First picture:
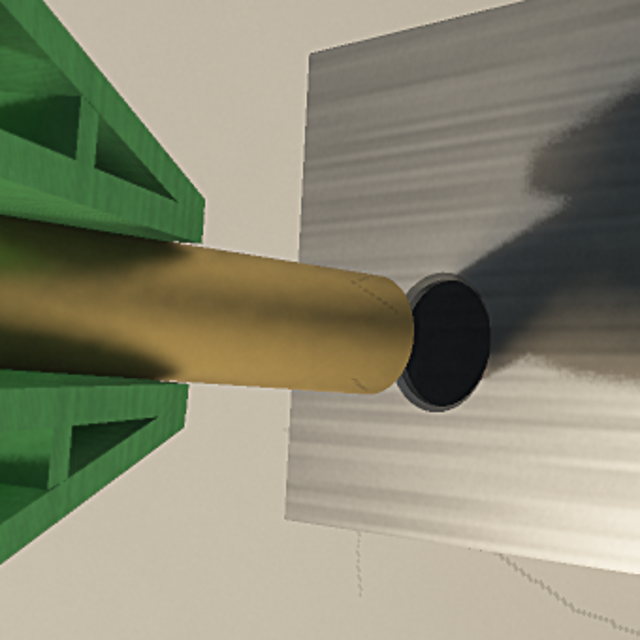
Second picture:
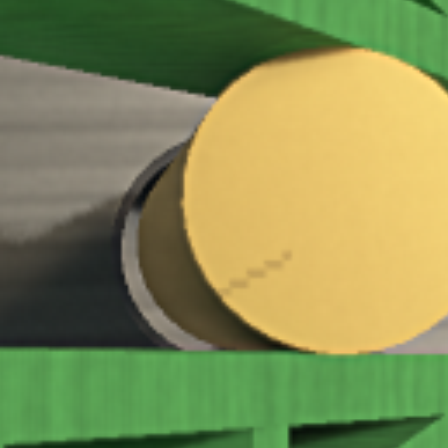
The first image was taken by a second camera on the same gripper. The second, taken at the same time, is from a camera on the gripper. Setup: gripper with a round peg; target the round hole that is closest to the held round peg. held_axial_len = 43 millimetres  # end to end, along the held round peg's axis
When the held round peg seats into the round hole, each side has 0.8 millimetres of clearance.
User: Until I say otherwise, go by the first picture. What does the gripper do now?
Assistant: It's lined up and straight, so push it straight in.
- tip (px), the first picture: (371, 334)
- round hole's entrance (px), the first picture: (438, 342)
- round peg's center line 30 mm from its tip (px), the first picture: (90, 302)
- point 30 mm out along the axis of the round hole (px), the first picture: (190, 314)
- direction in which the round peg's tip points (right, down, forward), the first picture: [0.71, 0.03, 0.71]
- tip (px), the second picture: (245, 246)
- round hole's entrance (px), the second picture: (237, 253)
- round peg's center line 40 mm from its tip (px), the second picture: (332, 205)
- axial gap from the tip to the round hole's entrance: 9.6 mm
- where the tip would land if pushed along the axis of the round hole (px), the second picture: (231, 253)
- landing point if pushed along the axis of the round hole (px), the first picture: (440, 342)
